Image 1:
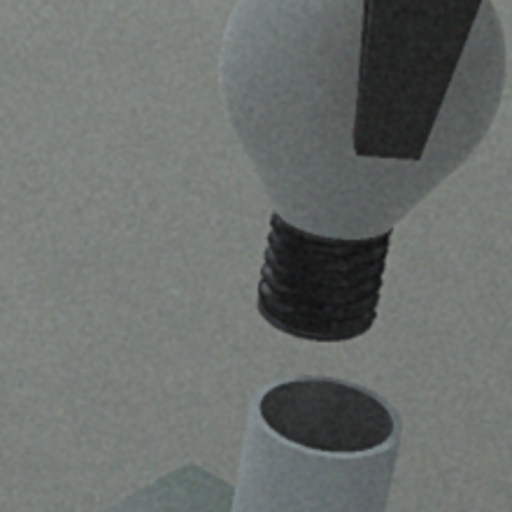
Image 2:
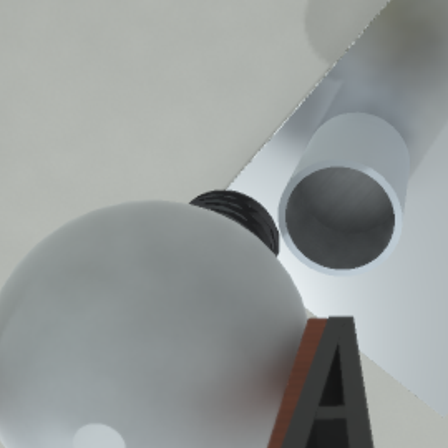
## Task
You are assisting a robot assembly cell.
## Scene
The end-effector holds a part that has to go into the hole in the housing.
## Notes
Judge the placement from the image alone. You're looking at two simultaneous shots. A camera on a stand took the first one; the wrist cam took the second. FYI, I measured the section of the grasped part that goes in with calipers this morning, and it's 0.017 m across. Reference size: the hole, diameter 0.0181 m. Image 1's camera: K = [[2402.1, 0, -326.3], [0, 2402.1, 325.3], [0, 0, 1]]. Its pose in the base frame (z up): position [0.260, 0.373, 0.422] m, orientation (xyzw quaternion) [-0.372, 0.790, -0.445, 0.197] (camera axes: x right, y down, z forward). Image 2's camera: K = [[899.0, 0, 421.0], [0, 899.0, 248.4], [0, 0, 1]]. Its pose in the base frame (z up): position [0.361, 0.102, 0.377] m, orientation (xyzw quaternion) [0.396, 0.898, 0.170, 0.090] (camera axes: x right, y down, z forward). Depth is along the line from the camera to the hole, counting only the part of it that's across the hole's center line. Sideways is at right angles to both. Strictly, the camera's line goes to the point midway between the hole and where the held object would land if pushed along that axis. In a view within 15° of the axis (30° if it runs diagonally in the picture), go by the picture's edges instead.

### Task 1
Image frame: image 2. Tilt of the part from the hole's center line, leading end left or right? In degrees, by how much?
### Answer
0 deg
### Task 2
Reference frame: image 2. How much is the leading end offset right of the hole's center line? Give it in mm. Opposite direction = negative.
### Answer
-15
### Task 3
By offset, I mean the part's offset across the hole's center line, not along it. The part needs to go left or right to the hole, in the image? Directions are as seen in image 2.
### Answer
Right
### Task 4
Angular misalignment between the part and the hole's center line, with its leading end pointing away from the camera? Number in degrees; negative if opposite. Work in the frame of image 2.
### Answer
0
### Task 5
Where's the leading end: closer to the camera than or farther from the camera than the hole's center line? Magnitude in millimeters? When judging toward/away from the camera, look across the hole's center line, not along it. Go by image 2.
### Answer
Farther, 9 mm
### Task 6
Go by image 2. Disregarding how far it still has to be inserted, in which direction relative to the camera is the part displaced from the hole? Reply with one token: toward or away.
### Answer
away
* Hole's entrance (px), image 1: (326, 415)
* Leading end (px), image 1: (314, 313)
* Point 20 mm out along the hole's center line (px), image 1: (350, 291)
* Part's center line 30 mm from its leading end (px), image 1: (349, 125)
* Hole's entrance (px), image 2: (340, 219)
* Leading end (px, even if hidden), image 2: (228, 237)
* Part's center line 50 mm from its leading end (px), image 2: (123, 407)
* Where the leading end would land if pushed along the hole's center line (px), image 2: (236, 224)
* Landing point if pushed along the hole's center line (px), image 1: (307, 349)
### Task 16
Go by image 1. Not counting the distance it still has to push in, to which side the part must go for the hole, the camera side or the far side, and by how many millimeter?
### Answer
To the camera side, 17 mm.
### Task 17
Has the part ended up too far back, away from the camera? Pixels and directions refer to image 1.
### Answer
Yes
